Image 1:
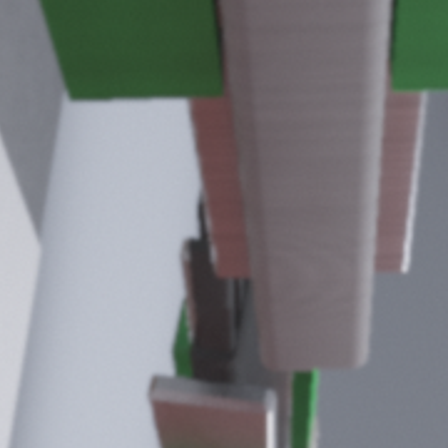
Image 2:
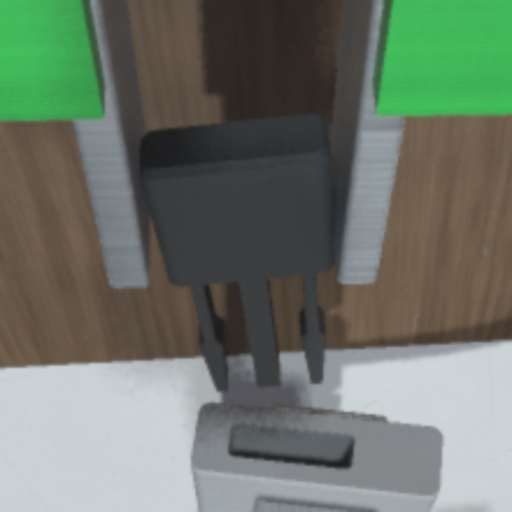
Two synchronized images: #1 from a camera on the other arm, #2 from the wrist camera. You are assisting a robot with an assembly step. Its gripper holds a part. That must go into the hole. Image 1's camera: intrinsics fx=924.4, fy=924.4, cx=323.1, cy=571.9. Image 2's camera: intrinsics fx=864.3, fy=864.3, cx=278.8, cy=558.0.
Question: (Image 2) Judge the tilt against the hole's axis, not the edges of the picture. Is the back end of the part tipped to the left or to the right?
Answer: left

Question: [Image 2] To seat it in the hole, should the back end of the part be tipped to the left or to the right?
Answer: right

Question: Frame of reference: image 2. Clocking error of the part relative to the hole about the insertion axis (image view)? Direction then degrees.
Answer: CCW 9 deg

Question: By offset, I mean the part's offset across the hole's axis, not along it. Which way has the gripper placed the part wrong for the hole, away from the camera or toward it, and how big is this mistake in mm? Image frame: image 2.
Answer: Away from the camera, 14.2 mm.

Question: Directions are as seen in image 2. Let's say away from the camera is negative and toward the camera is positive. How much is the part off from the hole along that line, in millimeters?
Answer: -14.2 mm

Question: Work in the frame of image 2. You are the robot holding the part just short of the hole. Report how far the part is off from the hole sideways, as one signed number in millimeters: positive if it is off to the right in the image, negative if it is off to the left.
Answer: -4.8 mm

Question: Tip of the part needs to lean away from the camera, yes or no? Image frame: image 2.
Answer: Yes

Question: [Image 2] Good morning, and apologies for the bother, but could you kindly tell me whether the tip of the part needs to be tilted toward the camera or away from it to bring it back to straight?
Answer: Away
